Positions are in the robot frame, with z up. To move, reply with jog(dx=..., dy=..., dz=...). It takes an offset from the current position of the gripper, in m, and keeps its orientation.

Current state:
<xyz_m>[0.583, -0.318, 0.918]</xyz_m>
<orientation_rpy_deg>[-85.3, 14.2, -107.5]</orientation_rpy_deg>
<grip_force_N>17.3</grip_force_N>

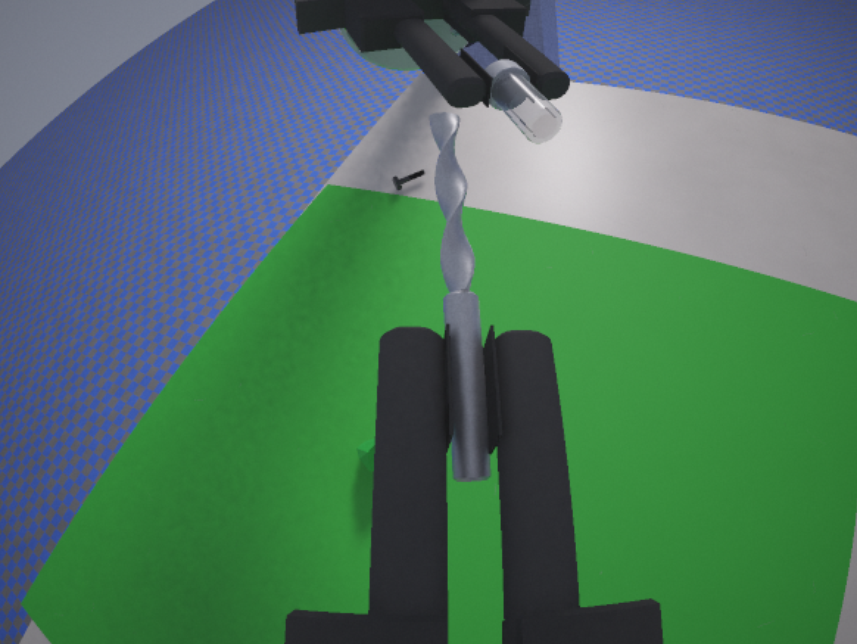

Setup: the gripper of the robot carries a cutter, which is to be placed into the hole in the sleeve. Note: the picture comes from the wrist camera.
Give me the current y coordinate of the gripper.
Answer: -0.318

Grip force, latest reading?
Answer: 17.3 N

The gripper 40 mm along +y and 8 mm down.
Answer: jog(dx=0.000, dy=0.040, dz=-0.008)
